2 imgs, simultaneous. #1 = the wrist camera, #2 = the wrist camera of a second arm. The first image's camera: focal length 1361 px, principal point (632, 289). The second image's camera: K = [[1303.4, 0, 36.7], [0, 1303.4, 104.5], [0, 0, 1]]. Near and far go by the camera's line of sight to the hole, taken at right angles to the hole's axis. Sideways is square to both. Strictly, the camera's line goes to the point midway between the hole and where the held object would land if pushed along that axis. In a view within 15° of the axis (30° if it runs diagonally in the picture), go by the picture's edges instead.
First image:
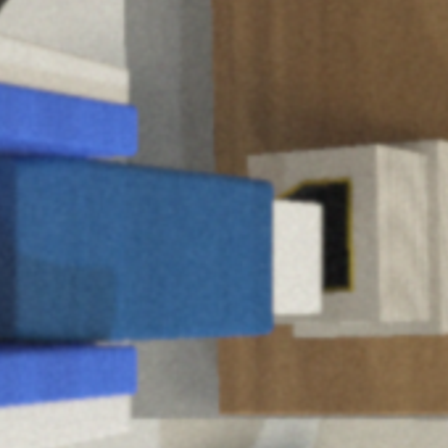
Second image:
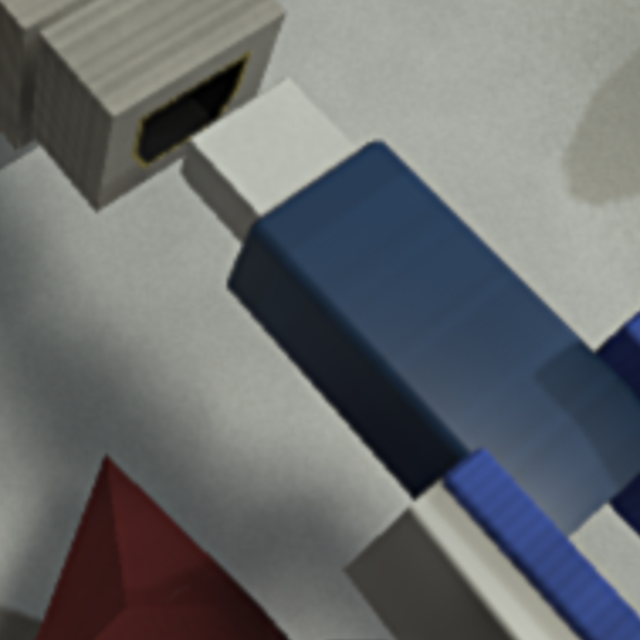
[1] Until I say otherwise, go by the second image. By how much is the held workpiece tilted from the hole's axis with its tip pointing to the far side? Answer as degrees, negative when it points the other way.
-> 0
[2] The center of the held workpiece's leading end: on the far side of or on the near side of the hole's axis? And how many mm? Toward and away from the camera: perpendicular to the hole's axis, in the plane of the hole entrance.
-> Far side, 3.2 mm
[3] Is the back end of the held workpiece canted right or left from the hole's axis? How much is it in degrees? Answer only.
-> Right, 1°
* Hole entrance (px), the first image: (312, 236)
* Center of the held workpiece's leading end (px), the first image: (284, 259)
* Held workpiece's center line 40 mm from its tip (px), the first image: (58, 251)
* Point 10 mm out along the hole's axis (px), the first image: (267, 232)
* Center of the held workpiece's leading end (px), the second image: (228, 134)
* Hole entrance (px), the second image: (188, 115)
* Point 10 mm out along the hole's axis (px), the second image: (246, 180)
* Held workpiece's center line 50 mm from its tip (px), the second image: (568, 497)
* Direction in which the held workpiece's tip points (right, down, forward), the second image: [-0.60, -0.69, 0.41]
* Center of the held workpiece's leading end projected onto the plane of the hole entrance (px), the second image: (207, 111)
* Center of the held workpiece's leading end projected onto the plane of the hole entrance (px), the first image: (301, 260)
